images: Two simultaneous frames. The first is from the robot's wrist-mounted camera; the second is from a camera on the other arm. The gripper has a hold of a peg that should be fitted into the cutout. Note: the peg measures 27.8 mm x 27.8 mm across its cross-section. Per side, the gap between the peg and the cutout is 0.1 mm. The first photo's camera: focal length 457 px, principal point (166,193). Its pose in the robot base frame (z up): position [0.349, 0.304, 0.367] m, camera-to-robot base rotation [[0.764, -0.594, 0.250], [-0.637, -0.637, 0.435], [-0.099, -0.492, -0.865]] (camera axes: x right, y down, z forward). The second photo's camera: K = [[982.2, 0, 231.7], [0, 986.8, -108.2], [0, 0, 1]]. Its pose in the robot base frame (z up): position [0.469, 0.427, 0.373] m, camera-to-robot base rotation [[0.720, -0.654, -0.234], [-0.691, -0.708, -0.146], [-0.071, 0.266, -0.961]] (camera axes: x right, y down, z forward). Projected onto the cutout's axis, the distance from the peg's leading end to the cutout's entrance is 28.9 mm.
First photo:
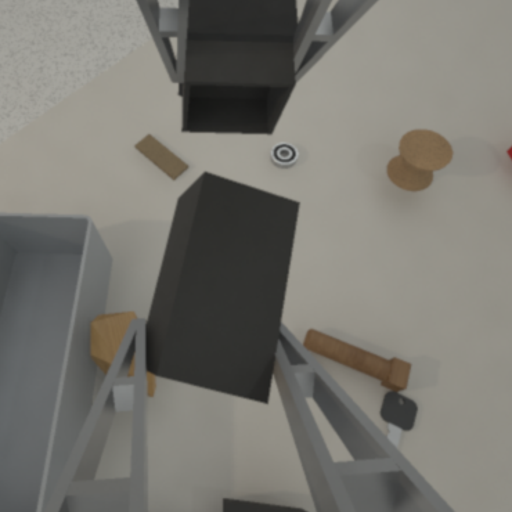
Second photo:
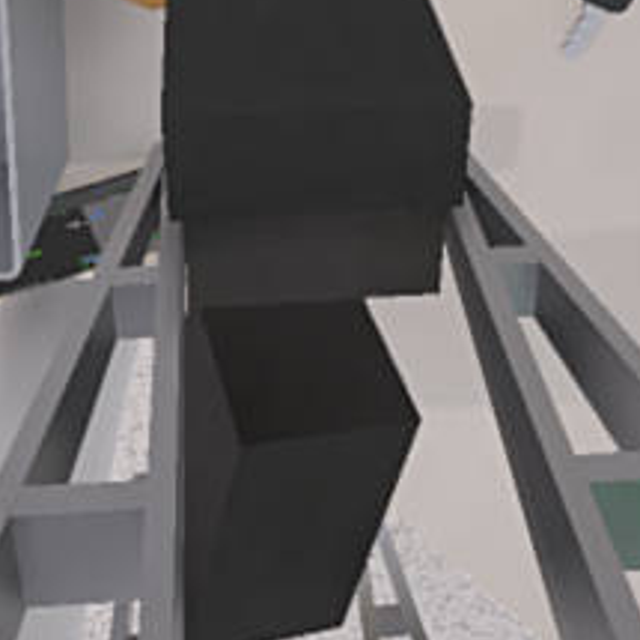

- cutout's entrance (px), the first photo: (232,110)
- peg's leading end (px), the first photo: (234,200)
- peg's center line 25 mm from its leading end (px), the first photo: (216,283)
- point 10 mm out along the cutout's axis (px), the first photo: (233,139)
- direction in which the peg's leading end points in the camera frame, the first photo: [0.24, -0.92, 0.32]
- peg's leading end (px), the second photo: (301,348)
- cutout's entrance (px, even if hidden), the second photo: (301,210)
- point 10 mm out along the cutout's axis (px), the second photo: (301,264)
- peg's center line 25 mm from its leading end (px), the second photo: (269,456)
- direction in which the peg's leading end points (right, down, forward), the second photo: [0.18, -0.89, -0.42]
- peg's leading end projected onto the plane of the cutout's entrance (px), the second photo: (301,201)
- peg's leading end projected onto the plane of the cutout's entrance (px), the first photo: (232,113)

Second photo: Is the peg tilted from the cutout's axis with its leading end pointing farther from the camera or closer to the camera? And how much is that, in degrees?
1 degree farther

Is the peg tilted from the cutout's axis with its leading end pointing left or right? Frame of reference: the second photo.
right

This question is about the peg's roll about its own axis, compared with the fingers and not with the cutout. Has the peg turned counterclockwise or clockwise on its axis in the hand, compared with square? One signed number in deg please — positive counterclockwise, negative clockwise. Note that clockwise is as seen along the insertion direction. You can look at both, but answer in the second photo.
-14

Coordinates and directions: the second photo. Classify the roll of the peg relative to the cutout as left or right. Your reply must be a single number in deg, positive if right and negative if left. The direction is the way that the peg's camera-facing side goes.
14

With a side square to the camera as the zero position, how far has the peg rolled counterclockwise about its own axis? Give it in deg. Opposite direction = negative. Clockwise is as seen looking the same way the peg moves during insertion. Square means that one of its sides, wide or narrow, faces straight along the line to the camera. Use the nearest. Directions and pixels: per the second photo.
-33

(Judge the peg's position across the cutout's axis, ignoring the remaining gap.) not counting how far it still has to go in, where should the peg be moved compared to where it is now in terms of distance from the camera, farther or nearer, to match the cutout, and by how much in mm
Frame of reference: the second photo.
nearer, 2 mm

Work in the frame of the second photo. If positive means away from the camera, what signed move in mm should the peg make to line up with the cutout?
-2 mm
